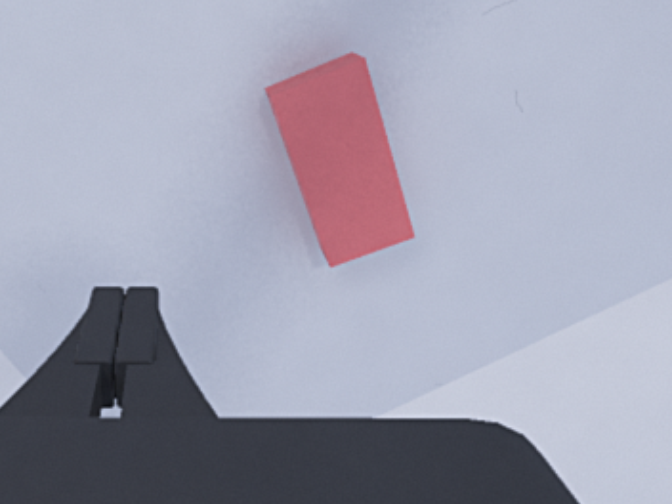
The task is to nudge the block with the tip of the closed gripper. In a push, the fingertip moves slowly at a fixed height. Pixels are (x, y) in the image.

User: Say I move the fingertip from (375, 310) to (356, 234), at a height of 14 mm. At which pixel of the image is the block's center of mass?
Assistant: (340, 163)

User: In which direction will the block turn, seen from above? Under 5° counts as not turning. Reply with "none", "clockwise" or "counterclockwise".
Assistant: none
